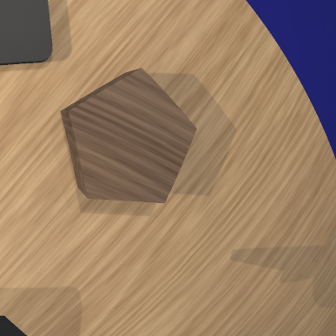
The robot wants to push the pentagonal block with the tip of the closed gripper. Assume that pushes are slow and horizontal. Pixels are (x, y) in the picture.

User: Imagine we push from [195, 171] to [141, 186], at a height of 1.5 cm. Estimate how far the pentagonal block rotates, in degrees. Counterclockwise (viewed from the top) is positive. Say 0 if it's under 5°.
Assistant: -33
